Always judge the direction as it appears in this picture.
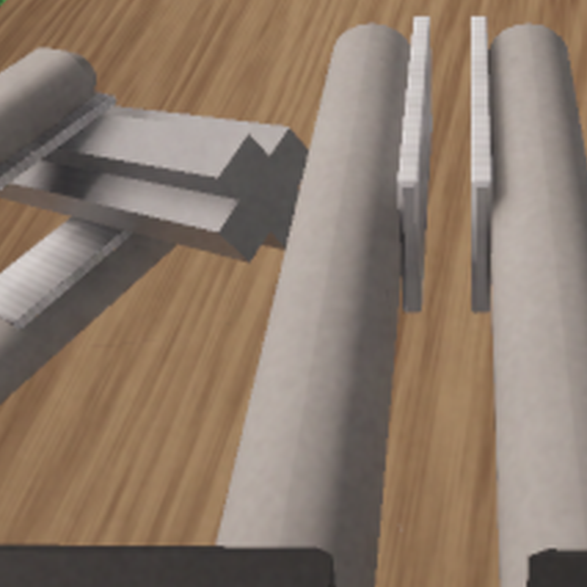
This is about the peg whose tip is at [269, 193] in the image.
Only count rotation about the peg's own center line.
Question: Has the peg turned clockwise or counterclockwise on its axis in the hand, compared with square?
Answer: Counterclockwise

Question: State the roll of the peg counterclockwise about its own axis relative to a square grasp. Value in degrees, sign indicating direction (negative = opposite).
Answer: +14
